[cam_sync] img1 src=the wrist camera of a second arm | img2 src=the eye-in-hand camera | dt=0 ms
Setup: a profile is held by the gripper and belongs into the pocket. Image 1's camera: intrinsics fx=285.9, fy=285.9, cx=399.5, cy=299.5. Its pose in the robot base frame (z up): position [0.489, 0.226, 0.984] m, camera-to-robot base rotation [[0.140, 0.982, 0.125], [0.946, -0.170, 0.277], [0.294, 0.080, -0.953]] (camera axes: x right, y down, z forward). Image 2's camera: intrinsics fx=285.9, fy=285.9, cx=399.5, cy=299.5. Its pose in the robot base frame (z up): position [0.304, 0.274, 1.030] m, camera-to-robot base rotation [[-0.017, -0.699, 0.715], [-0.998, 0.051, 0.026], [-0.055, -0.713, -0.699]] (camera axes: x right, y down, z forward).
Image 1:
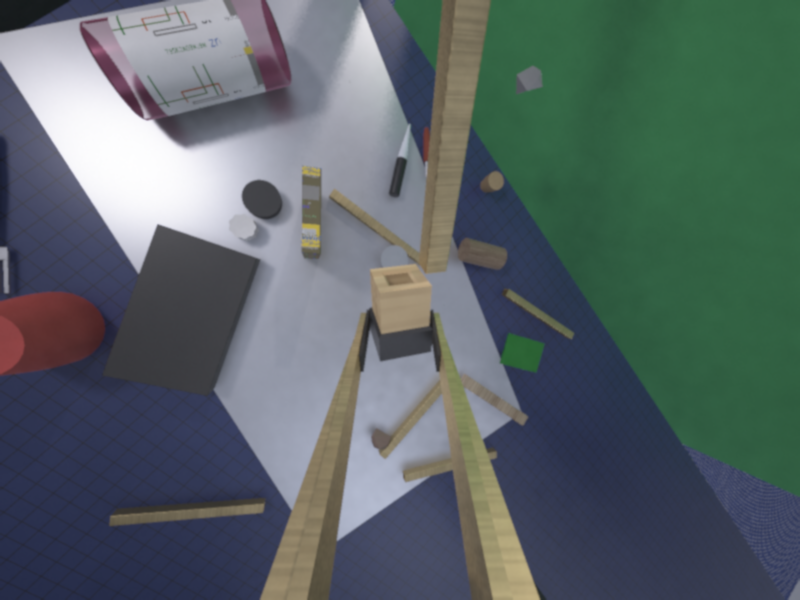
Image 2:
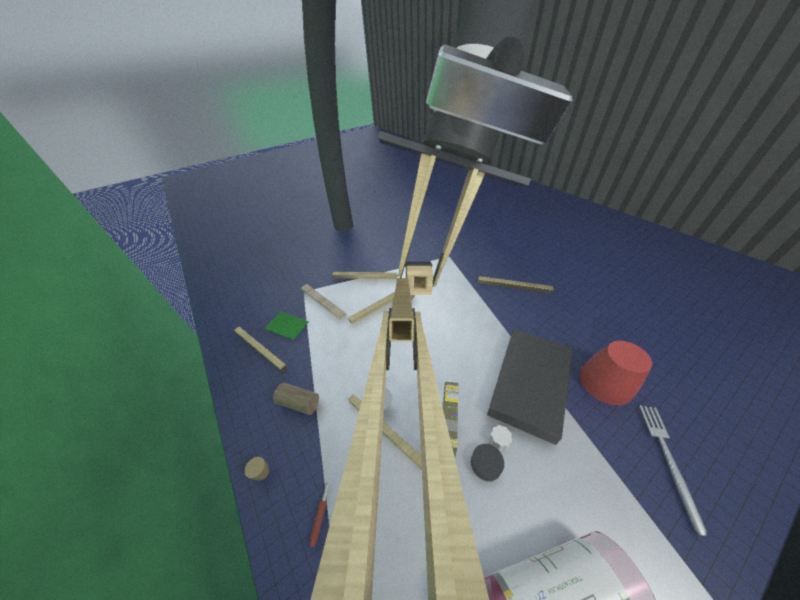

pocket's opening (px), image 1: (399, 277)
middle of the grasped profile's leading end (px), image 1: (432, 266)
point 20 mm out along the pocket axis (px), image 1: (399, 233)
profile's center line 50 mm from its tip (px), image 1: (448, 140)
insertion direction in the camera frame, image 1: [0.00, 0.85, 0.53]
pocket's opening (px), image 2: (420, 283)
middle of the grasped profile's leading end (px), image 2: (402, 283)
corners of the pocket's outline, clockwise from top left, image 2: (414, 277), (426, 277), (425, 288), (413, 288)
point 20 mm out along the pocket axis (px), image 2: (421, 289)
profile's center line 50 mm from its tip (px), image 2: (402, 294)
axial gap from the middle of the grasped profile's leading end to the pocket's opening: 3 mm
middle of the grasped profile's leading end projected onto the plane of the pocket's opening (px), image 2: (402, 282)
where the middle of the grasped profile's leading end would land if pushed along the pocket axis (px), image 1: (431, 273)
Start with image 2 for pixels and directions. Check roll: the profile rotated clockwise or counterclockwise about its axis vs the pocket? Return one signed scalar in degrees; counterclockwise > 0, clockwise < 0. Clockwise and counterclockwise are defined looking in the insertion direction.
0.0
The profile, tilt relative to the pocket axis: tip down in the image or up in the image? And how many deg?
down, 6.6 deg
